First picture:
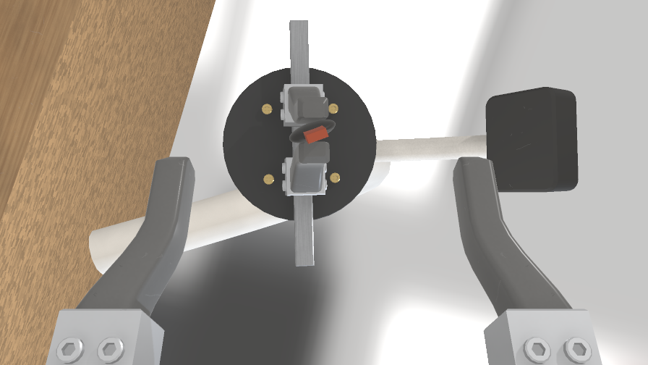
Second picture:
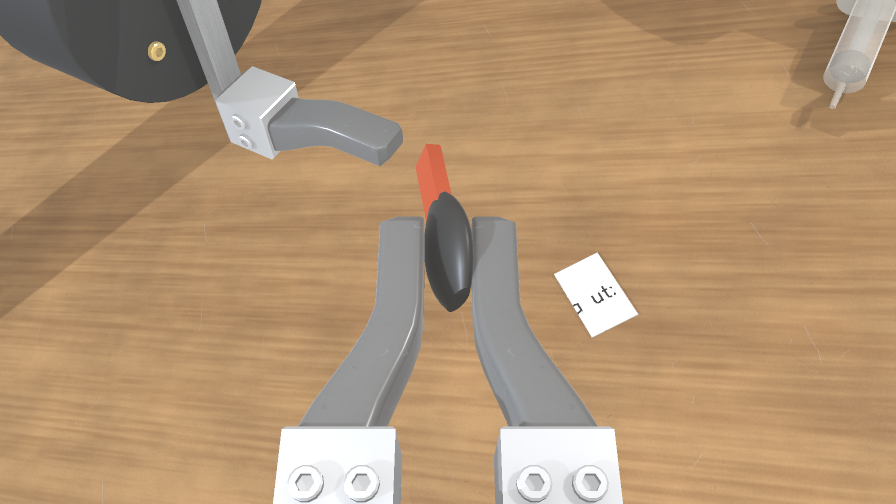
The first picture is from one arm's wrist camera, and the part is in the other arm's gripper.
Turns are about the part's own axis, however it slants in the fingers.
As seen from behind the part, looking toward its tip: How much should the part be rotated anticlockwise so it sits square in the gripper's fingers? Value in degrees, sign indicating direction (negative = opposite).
19

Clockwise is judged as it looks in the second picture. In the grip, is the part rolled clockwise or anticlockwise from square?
Clockwise
